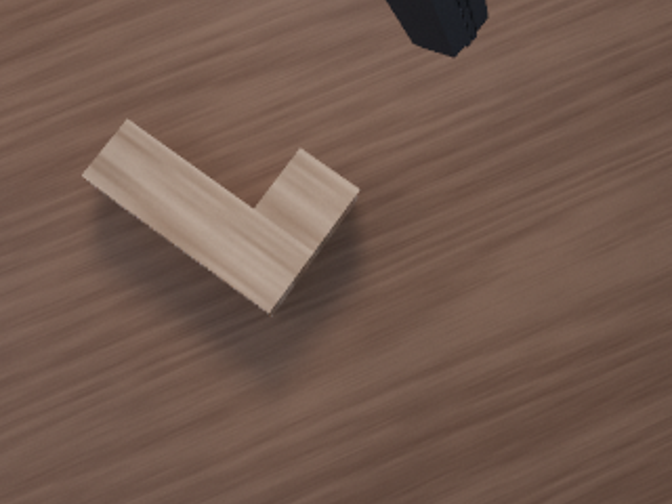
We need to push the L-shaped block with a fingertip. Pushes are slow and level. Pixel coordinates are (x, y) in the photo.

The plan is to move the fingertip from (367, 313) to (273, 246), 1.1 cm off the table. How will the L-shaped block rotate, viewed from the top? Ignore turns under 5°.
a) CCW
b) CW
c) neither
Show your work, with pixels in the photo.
In the photo, it goes mostly left.
The center of mass is at (227, 215).
The push's line passes through the center of mass.
Pushing left, through the center of mass, slides it with almost no turn.
Answer: c
